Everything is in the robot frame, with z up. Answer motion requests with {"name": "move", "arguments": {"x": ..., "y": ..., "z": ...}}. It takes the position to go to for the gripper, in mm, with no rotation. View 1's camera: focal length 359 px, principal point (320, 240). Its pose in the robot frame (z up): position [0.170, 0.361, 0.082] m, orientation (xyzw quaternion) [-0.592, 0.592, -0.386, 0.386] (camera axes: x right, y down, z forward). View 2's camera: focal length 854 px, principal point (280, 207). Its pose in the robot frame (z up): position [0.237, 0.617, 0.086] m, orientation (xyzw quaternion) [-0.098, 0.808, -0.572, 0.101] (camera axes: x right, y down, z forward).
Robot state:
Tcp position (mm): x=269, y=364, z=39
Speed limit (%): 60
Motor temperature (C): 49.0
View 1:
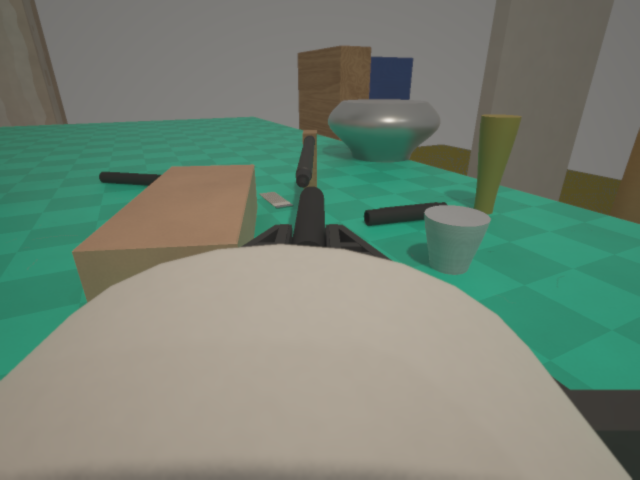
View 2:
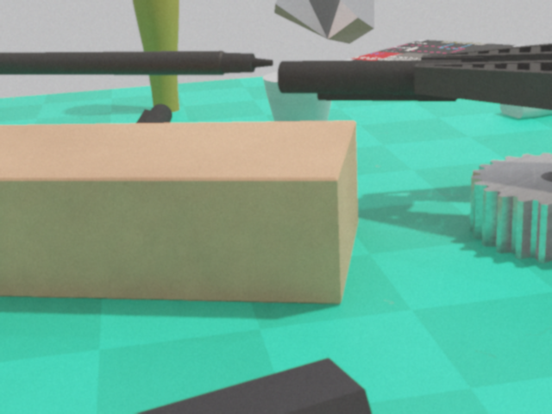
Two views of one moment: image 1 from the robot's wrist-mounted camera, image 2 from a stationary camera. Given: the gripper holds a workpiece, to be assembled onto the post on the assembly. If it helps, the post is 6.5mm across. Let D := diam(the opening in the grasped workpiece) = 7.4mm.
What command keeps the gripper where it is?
{"name": "move", "arguments": {"x": 269, "y": 364, "z": 39}}
